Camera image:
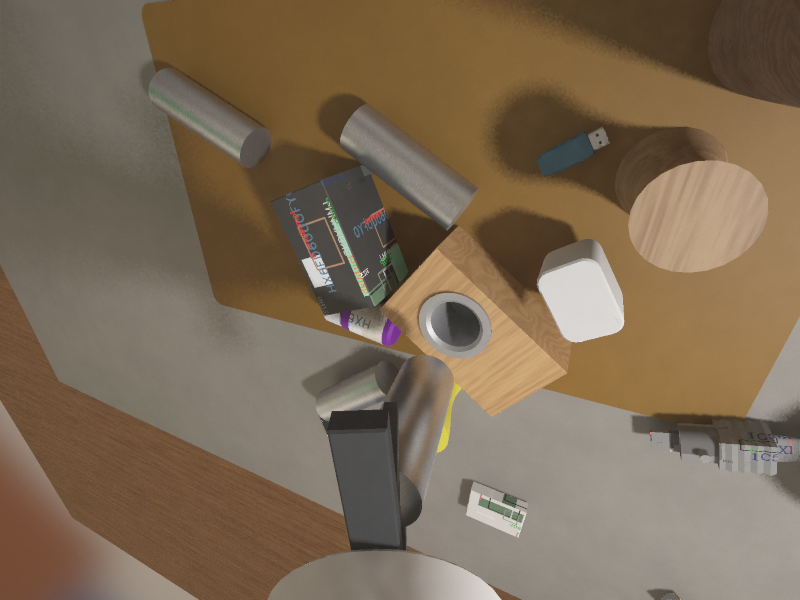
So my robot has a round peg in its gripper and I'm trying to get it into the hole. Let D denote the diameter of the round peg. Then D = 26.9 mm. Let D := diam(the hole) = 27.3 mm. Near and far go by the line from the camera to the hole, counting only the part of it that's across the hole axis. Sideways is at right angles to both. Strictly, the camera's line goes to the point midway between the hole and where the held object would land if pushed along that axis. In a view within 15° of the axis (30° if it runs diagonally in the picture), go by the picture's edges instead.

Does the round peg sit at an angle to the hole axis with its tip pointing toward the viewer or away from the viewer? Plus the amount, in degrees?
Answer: Away, 10°

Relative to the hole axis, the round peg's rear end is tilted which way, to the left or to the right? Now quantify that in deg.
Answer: Right, 6°

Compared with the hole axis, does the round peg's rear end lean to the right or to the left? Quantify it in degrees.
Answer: Right, 6°

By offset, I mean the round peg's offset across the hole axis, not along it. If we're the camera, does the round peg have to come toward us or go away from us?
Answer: toward us

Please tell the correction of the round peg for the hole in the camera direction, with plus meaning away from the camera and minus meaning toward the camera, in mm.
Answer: -12.3 mm
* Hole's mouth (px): [453, 326]
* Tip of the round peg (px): [426, 379]
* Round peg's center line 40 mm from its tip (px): [405, 432]
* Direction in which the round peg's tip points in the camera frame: [0.26, -0.35, 0.90]
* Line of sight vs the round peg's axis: 34°
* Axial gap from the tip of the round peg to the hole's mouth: 32.1 mm
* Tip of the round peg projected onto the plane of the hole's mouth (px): [447, 344]
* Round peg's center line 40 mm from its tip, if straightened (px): [390, 438]
